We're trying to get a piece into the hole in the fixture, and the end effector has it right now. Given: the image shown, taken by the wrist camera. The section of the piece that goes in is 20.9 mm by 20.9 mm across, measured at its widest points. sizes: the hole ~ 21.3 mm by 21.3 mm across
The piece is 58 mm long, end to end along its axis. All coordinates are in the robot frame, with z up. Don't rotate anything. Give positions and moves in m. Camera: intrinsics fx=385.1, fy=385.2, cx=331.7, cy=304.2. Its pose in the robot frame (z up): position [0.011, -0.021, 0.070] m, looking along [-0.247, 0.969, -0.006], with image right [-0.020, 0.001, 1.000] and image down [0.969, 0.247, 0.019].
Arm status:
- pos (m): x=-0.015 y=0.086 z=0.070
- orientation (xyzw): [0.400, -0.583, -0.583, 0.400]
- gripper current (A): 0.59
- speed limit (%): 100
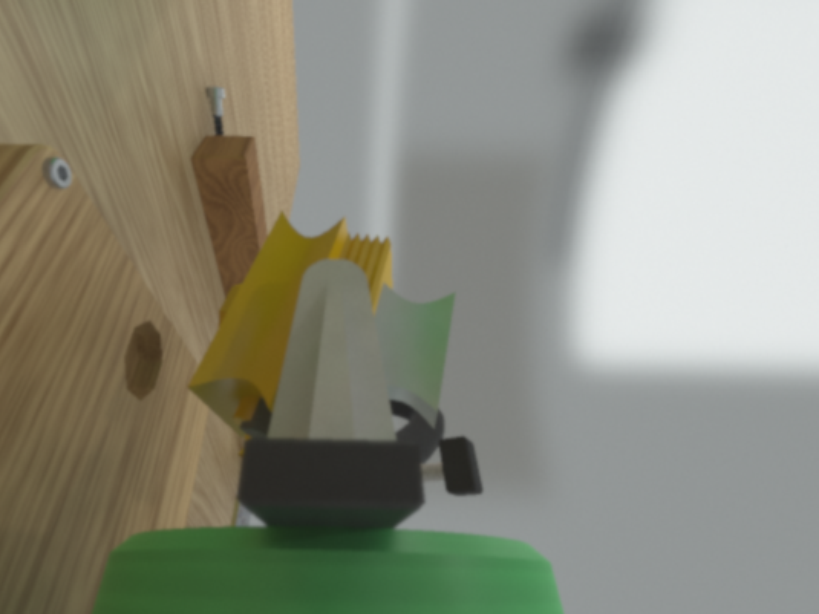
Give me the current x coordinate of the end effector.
-0.015 m
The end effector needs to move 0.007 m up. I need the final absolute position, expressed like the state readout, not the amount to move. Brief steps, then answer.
Now at x=-0.015 y=0.086 z=0.070
Move by x=0.000 y=0.000 z=0.007
x: -0.015 + 0.000 = -0.015
y: 0.086 + 0.000 = 0.086
z: 0.070 + 0.007 = 0.077
=> x=-0.015 y=0.086 z=0.077
